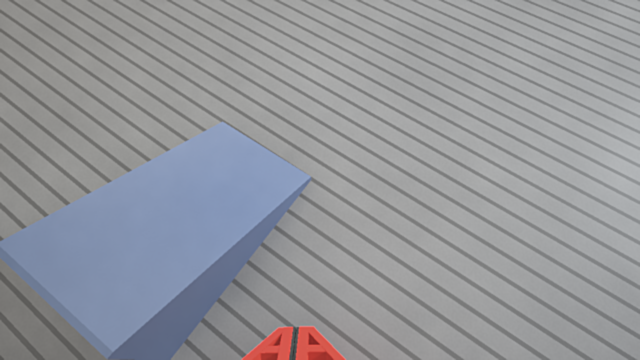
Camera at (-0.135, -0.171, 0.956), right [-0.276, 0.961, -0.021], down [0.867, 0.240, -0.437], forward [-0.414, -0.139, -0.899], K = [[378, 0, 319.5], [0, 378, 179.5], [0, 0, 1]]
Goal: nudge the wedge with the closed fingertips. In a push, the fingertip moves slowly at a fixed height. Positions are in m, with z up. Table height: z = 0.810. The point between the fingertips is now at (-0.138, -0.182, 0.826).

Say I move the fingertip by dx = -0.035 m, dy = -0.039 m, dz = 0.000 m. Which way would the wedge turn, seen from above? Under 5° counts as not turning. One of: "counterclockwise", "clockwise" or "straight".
counterclockwise

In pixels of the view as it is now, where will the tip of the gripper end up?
(224, 210)

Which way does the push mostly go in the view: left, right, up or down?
up

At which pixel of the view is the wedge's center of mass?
(165, 240)

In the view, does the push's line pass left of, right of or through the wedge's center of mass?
Right of it
